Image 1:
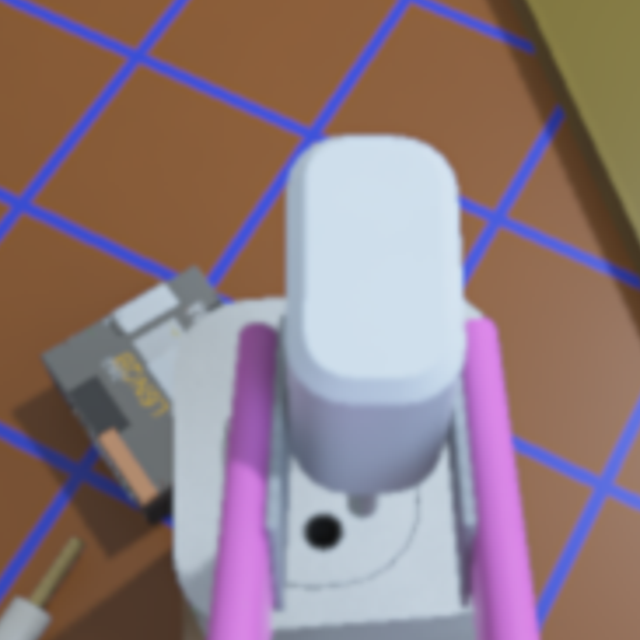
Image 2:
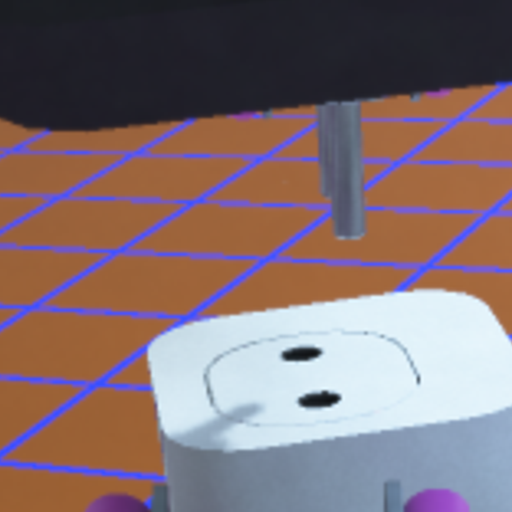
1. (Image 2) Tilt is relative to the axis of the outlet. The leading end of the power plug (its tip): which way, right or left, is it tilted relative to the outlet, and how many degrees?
Left, 2°

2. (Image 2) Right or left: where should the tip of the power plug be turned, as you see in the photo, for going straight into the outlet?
right

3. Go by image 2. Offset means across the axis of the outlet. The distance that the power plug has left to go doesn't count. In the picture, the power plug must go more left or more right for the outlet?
More left

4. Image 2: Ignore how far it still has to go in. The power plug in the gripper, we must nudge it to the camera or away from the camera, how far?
Away from the camera, 4.5 mm.
